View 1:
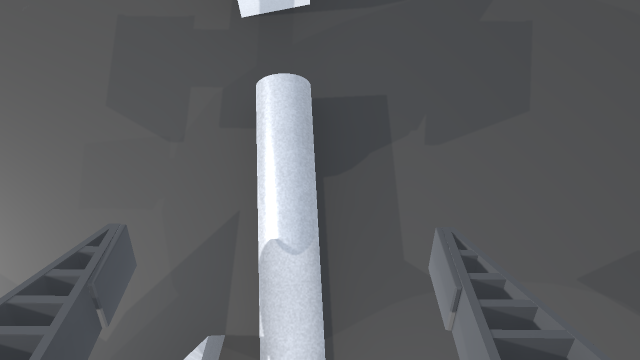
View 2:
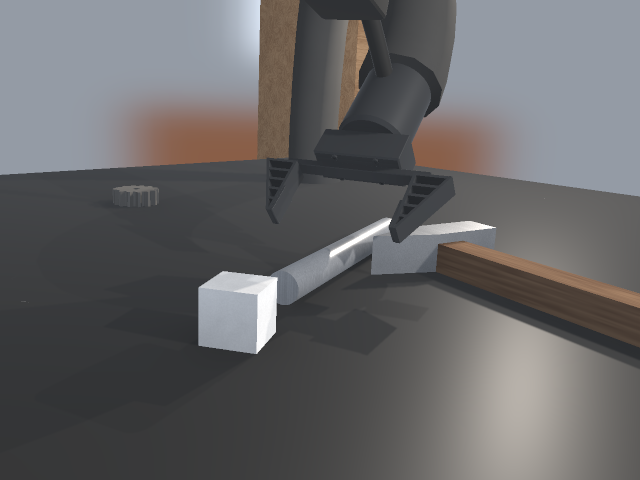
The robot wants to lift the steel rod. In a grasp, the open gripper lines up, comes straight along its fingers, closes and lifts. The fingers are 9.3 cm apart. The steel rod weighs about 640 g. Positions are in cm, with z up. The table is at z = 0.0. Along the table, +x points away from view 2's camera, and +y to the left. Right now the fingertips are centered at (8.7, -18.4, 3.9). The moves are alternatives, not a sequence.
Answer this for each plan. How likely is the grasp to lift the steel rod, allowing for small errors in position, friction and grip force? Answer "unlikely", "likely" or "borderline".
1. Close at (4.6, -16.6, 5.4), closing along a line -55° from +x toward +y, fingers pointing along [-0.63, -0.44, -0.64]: unlikely
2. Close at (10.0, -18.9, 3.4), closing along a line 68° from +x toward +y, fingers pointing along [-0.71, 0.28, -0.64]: unlikely
